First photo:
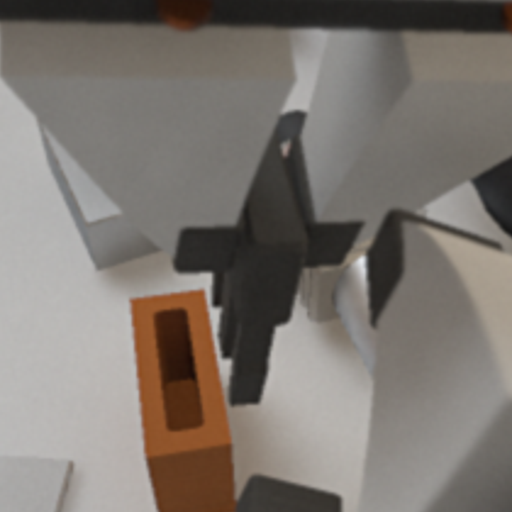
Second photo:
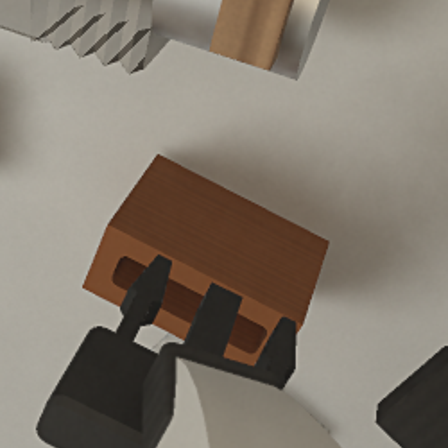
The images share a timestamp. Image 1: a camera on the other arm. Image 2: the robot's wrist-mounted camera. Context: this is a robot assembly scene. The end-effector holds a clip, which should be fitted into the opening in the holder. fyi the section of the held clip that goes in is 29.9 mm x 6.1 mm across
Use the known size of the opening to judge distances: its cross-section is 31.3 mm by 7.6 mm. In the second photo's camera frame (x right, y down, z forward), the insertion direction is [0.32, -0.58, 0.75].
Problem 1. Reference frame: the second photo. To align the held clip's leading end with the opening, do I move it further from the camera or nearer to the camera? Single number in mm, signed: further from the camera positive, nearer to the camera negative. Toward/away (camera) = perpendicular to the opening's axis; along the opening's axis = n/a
11
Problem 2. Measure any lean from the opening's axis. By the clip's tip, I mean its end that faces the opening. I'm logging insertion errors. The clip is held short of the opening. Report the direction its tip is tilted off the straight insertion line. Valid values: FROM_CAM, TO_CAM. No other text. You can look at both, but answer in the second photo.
FROM_CAM
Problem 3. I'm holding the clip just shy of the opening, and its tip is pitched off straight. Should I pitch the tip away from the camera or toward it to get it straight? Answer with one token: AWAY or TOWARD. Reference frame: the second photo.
TOWARD
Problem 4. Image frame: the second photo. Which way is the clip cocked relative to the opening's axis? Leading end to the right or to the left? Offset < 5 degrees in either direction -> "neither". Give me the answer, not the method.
neither
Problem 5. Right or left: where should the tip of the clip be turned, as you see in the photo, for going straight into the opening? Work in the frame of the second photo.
right
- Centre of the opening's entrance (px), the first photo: [177, 366]
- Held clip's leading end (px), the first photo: [234, 348]
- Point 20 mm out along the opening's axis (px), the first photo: [168, 303]
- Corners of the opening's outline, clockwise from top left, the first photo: [152, 311], [186, 306], [205, 426], [166, 433]
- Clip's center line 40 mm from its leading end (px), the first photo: [256, 200]
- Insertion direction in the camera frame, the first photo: [-0.04, 0.65, 0.76]
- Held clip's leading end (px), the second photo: [220, 301]
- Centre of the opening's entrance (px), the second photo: [188, 305]
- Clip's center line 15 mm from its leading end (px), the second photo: [203, 347]
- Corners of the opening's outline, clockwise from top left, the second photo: [121, 253], [270, 330], [253, 356], [109, 282]
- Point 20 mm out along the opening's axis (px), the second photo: [155, 370]
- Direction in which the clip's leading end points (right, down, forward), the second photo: [0.26, -0.51, 0.82]
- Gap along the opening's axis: 9 mm
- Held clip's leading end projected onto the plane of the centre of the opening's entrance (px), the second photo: [233, 273]
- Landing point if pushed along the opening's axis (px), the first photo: [235, 375]
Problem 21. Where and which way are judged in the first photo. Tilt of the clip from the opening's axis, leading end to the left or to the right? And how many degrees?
Left, 7 degrees
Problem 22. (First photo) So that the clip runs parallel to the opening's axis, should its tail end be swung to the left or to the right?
Left
